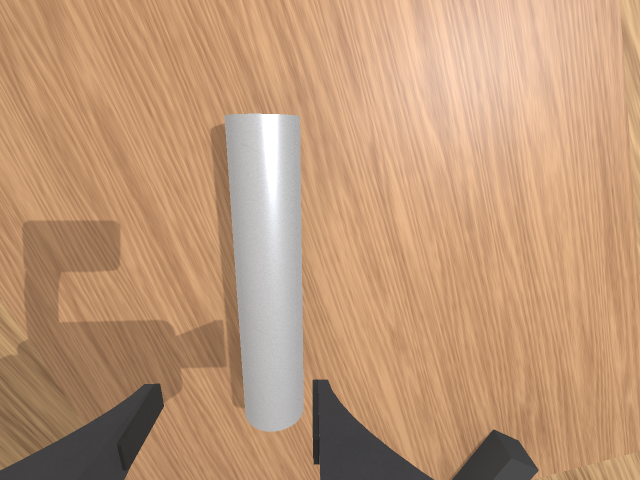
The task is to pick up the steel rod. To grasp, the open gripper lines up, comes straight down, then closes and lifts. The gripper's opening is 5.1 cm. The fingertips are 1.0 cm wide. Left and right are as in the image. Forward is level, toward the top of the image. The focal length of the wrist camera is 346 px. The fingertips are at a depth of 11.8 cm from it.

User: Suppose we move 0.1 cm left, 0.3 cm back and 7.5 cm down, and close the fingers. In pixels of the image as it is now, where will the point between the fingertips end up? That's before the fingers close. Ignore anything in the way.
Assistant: (263, 300)

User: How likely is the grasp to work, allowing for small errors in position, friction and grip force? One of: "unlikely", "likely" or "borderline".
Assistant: unlikely

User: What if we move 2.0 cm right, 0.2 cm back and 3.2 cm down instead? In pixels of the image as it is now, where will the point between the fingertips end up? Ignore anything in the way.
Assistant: (300, 343)

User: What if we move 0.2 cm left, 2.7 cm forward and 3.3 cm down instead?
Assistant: (245, 282)
